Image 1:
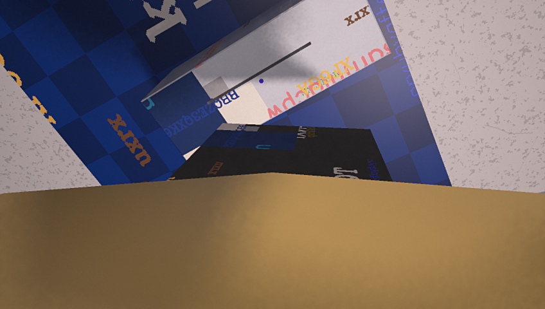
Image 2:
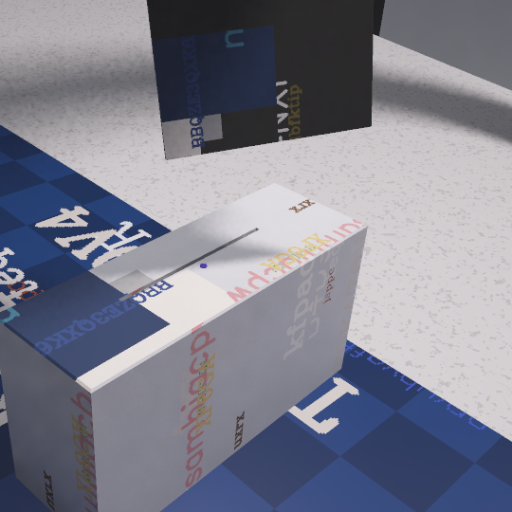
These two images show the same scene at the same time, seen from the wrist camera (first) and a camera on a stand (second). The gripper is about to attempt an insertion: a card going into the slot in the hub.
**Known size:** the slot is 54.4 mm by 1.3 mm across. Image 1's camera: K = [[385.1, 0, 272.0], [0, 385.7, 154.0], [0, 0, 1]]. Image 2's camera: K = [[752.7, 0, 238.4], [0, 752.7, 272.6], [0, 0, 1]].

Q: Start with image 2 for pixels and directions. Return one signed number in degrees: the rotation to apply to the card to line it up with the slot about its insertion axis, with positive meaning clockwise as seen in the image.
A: -31

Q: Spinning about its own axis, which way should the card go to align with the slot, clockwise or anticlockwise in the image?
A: It should go anticlockwise.

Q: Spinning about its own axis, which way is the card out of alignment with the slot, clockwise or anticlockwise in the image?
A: It's out clockwise.

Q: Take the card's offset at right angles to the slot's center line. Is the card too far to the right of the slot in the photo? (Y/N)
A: Y

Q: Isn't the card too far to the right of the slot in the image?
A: Yes

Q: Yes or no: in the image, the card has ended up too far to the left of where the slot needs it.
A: No

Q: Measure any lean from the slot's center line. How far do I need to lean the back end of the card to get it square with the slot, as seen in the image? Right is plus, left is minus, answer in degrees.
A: 8°

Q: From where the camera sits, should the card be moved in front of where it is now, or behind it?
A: behind

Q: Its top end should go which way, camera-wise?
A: Toward the camera.
